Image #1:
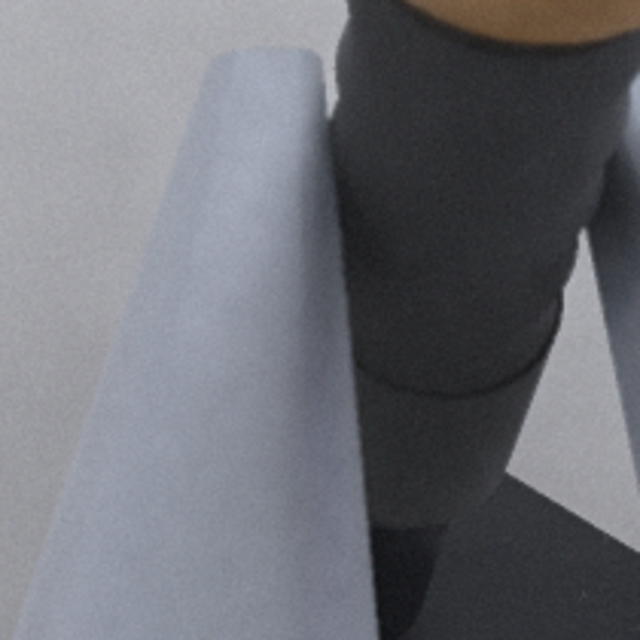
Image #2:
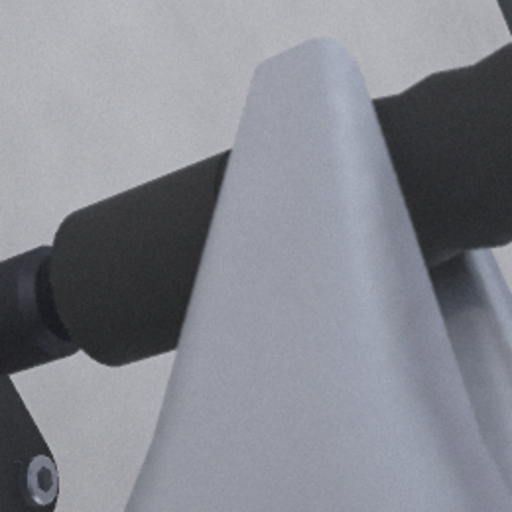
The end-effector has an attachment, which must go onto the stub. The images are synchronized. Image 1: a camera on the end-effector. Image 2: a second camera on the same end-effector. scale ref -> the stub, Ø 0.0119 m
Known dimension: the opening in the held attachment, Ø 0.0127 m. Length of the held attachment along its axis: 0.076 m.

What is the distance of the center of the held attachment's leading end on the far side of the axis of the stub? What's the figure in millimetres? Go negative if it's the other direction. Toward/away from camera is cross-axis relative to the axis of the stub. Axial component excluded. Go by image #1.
0.1
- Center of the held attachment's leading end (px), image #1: (401, 416)
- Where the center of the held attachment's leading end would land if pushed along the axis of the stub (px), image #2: (67, 297)
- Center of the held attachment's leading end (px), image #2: (101, 286)
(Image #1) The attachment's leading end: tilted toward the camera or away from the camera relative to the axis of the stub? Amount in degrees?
0.0°
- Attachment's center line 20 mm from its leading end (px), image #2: (263, 229)
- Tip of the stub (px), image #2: (65, 296)
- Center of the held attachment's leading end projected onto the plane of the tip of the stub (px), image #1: (394, 444)
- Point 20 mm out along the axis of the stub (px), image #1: (420, 314)
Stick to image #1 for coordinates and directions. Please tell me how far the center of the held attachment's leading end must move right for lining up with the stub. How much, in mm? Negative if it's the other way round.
-0.3
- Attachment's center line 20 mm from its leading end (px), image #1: (433, 277)
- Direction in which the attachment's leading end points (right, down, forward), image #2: [-0.82, 0.39, 0.42]
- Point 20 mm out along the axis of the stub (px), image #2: (220, 242)
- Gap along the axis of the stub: 4.7 mm
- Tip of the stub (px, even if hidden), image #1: (390, 444)
